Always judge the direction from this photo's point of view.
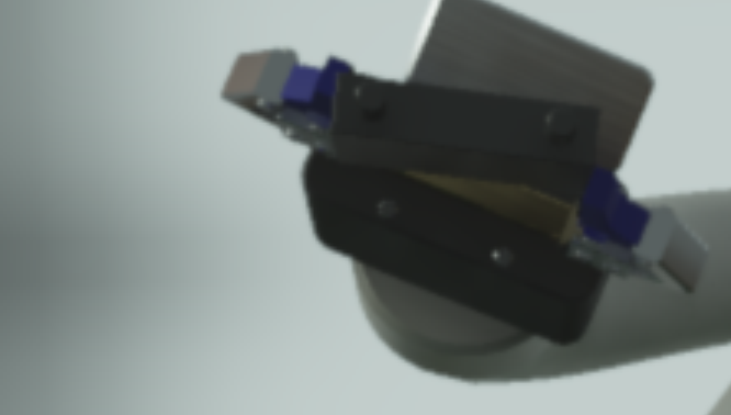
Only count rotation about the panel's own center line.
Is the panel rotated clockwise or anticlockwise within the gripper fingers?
anticlockwise

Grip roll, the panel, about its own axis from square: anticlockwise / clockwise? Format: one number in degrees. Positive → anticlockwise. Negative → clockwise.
+16
